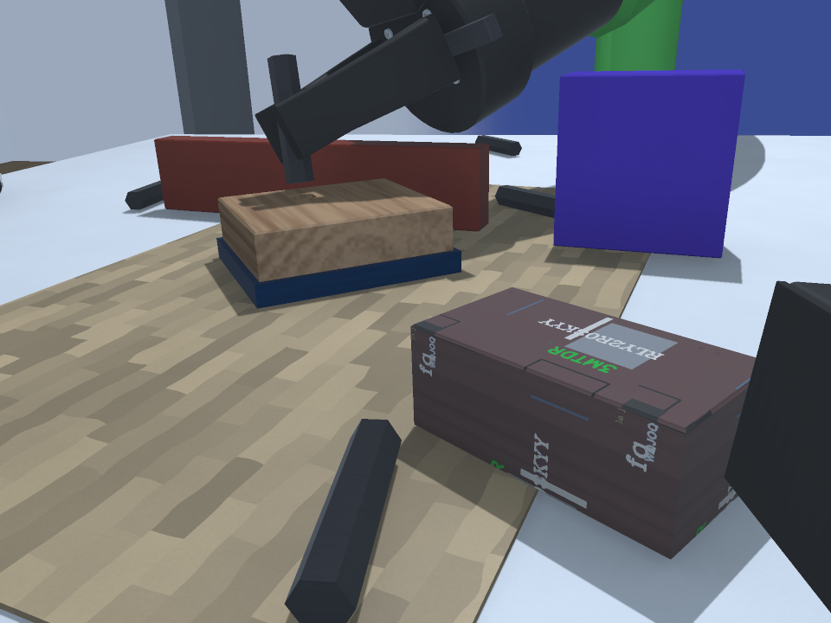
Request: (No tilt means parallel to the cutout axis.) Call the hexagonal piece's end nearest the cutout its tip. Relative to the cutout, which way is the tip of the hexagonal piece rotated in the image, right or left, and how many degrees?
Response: Right, 4 degrees
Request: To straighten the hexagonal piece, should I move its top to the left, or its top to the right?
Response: Top to the right
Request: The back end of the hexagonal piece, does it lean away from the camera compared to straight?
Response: Yes
